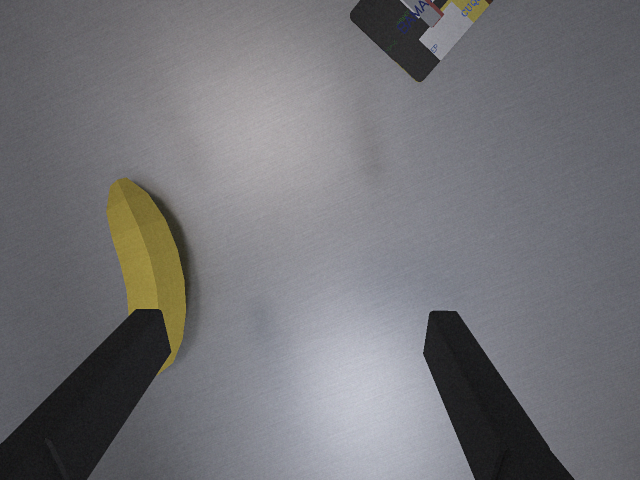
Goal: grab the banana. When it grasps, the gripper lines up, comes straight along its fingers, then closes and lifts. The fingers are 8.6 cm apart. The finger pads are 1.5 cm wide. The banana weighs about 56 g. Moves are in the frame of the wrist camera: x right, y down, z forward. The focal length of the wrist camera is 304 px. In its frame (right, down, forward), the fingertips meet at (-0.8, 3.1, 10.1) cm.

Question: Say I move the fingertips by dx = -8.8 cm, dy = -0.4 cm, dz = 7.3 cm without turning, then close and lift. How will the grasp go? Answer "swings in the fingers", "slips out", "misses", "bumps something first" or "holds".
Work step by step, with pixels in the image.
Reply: Open fingertips: (78, 286) and (227, 287)
Their height above the table: 1.1 cm
Way in: clear.
The fingers overlap it by 1.9 cm from their tips.
Width at the pads: 3.2 cm
Once gripped, the pads press on it about 5° from head-on.
Weight: about 56 g
Center of mass: (150, 282)
The pads can hold that.
Answer: holds

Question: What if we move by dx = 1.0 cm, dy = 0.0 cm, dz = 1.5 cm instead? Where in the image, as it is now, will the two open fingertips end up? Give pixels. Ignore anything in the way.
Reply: (212, 319) and (437, 321)

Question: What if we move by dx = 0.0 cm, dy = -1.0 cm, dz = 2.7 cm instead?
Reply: (199, 287) and (403, 288)
